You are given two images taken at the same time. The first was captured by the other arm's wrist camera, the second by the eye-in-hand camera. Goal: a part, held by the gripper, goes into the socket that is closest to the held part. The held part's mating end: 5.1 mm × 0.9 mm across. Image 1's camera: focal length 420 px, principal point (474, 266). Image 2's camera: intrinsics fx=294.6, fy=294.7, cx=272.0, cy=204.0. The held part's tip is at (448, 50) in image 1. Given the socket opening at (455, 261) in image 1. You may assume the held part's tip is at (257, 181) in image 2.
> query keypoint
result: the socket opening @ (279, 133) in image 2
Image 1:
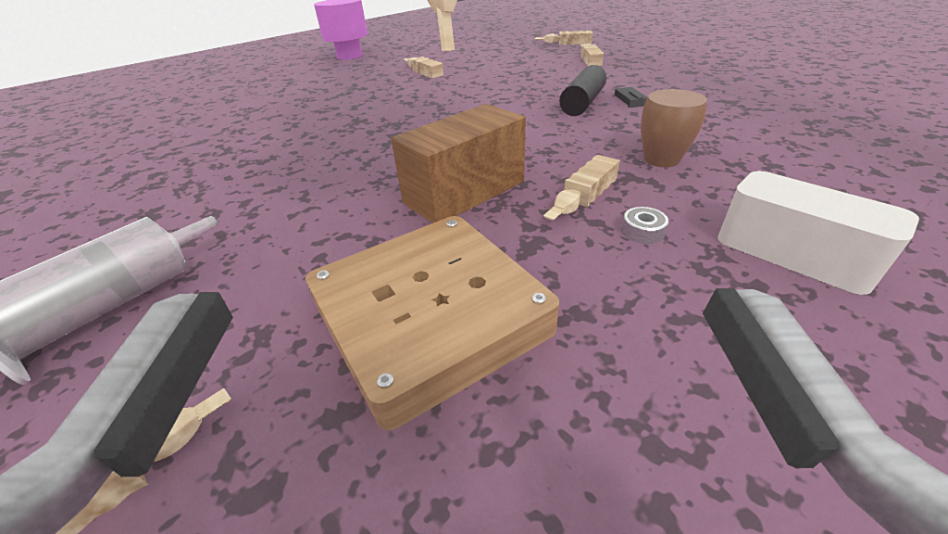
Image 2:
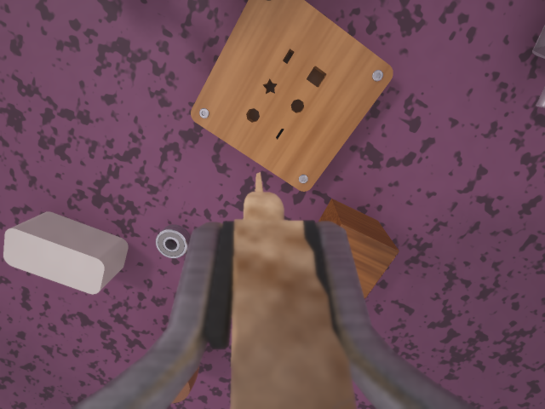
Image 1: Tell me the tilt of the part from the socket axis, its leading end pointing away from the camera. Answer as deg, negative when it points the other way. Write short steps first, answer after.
Leading end at (448, 50)
10 mm back along its center line: (443, 3)
If it were straight, that would be at (445, 3)
The difference has a component of 1.7 px farther from the camera
At about 0.65 px/mm, that's 1.7 / 0.65 = 2.6 mm
Its rear end leans asin(2.6 / 10) = 15° that way, so its leading end points closer to the camera
Final answer: -15
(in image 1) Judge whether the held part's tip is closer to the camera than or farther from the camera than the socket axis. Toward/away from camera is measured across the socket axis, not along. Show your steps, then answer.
Leading end at (448, 50), socket at (455, 261)
Gap along the axis ≈ 64.6 mm
Pushed straight in, it lands at (465, 256)
Its miss has a component of 4.0 px farther from the camera
Scale that way ≈ 1.81 px/mm
Offset = 4.0 / 1.81 = 2.2 mm
Final answer: Farther
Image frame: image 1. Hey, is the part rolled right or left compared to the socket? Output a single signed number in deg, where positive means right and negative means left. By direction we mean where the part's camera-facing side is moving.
28
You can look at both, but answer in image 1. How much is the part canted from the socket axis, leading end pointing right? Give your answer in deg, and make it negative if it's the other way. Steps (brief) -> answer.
Leading end at (448, 50)
10 mm back along its center line: (443, 3)
If it were straight, that would be at (445, 3)
The difference has a component of 1.8 px left
At about 4.26 px/mm, that's 1.8 / 4.26 = 0.4 mm
Its rear end leans asin(0.4 / 10) = 2° that way, so its leading end points right
Final answer: 2
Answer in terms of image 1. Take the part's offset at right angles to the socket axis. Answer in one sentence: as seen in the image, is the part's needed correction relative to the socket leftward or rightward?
Its needed correction is leftward.
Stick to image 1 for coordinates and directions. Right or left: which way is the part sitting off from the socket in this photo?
right
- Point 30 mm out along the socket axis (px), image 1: (447, 182)
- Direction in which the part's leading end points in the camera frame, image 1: [0.11, 0.90, 0.42]
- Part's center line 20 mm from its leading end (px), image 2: (264, 236)
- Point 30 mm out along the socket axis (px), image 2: (275, 143)
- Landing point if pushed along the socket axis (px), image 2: (274, 142)
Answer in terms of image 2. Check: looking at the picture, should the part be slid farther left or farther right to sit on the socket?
Farther right
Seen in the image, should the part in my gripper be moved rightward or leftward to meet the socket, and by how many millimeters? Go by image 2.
Rightward, 2.3 mm
